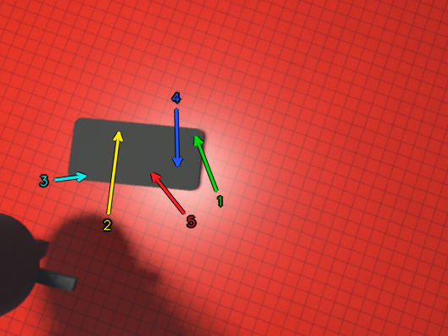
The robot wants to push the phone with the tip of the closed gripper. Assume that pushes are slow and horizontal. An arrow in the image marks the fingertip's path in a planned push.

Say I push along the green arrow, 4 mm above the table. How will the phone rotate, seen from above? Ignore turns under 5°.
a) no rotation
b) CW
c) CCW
c
